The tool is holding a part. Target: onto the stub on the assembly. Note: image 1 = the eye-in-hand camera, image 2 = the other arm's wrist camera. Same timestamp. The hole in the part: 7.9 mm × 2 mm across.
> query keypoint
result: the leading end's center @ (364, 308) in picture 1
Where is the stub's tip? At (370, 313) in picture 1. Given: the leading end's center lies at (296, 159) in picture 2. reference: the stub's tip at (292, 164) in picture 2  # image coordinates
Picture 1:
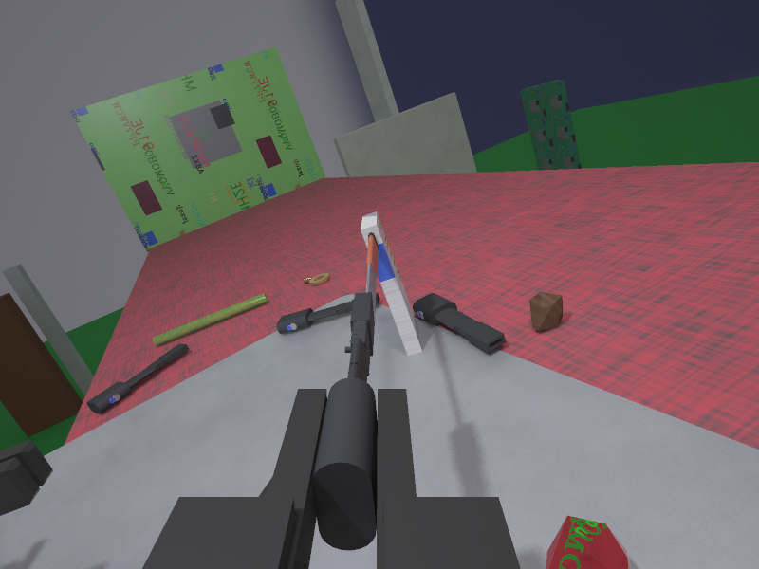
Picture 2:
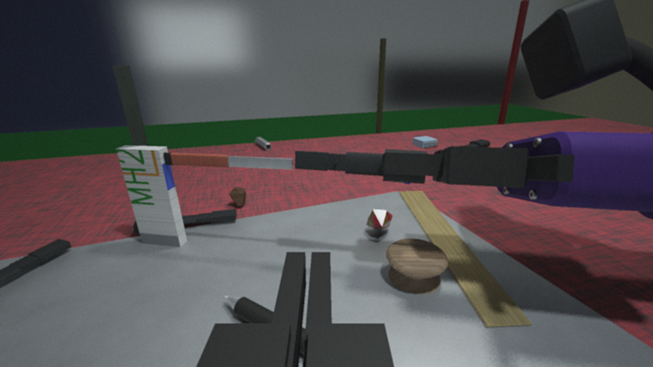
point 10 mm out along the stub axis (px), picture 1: (369, 327)
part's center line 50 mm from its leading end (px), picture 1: (355, 403)
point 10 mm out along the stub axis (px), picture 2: (308, 164)
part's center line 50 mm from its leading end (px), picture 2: (376, 164)
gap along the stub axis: 2.4 mm
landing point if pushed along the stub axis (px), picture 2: (292, 159)
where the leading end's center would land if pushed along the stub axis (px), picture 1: (365, 305)

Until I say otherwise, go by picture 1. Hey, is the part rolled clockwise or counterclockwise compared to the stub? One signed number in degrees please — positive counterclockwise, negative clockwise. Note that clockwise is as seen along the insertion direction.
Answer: -15

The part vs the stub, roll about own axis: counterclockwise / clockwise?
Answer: clockwise

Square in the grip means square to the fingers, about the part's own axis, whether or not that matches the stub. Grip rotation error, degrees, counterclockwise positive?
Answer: +4°

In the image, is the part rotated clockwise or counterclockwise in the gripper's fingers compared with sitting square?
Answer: counterclockwise

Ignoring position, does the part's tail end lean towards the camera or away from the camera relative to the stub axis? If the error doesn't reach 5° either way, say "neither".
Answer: neither

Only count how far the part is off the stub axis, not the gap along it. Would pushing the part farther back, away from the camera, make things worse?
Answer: No

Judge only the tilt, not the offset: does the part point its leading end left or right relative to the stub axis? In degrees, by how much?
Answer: right, 1°

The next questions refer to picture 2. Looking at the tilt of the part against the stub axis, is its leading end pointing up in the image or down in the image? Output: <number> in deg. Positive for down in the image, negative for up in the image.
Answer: -1

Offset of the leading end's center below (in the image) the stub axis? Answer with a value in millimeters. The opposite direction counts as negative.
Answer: -2.9
